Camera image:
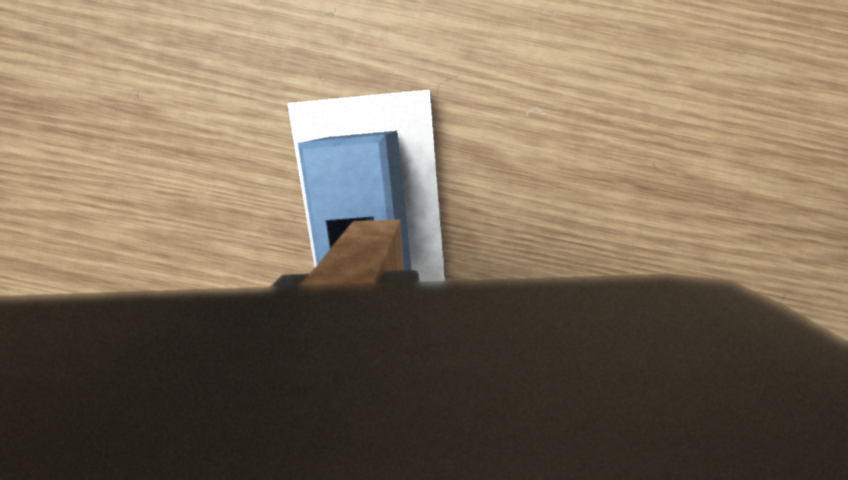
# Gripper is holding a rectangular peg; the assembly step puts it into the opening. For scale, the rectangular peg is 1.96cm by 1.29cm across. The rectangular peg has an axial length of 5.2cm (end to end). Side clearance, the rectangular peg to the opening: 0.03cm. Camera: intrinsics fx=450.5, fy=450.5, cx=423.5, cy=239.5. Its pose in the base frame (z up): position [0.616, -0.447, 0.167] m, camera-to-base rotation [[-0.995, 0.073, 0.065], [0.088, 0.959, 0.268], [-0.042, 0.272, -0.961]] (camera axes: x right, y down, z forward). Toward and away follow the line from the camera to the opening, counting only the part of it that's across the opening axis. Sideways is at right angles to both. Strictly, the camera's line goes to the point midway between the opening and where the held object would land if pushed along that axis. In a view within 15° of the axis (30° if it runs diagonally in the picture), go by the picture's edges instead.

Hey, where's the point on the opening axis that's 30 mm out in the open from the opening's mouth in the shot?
[327, 294]
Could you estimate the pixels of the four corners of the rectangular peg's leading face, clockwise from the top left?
[353, 221], [400, 219], [404, 286], [359, 288]
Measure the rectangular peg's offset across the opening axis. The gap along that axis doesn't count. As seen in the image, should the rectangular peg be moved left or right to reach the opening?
Left
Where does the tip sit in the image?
[379, 254]
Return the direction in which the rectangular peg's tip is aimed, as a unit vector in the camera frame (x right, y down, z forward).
[0.04, -0.27, 0.96]
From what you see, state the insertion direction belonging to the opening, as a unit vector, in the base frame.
[0.00, 0.00, -1.00]
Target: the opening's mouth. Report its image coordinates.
[354, 253]
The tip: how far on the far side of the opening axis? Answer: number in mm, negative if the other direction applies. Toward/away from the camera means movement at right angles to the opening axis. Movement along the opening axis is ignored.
-3.6
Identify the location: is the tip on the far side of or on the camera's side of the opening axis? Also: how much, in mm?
3.6 mm to the camera's side
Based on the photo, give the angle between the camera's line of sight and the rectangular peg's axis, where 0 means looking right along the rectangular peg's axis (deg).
19
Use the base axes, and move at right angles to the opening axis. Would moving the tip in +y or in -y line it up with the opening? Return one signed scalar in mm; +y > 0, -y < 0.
-0.6
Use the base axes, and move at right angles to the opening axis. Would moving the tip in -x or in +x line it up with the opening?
+x
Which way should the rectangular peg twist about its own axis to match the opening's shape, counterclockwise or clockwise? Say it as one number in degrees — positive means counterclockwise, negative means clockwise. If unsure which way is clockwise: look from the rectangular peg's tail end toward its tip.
2
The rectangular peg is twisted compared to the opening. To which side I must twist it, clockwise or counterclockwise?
Counterclockwise
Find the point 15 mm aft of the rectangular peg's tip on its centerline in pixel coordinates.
[371, 273]
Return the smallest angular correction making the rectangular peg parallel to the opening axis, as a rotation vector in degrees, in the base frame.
[0, 0, 0]
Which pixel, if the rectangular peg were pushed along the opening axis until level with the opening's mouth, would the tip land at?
[380, 253]
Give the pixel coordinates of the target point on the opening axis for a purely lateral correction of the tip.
[353, 254]
